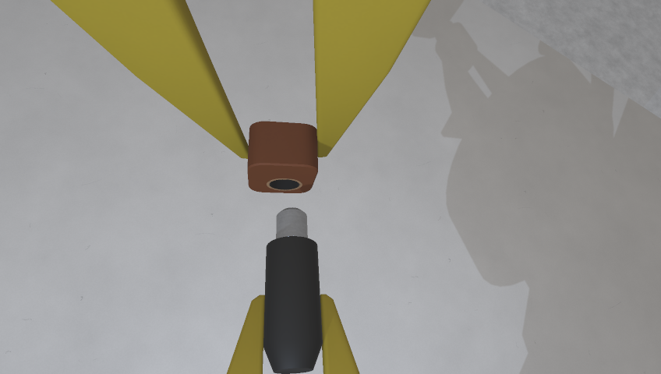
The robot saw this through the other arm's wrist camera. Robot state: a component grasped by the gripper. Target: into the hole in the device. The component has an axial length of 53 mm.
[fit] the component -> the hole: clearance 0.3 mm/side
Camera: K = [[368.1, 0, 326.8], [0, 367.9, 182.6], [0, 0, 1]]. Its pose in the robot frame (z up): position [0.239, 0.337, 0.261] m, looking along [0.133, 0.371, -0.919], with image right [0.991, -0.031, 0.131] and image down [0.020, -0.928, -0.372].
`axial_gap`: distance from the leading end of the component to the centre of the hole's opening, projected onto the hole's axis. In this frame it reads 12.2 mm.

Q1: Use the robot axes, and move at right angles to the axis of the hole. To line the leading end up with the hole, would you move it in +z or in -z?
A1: -z

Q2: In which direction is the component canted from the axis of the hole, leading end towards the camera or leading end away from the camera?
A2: away

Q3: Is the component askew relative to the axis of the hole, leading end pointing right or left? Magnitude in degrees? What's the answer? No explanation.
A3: left, 1°

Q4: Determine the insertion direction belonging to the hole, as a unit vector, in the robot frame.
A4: [0.00, 1.00, 0.02]

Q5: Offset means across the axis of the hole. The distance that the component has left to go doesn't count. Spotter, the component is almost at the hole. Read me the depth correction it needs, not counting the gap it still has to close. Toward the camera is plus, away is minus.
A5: -2.6 mm

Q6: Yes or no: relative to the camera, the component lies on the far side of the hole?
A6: No

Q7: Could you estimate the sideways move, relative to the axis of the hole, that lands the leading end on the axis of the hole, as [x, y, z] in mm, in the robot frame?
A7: [-2.8, 0.1, -2.7]
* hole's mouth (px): [284, 184]
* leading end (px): [291, 212]
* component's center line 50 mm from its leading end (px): [293, 358]
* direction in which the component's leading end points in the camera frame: [-0.06, -0.83, 0.55]
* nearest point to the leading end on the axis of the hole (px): [284, 214]
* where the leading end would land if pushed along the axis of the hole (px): [291, 182]
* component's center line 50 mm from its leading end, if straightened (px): [290, 359]
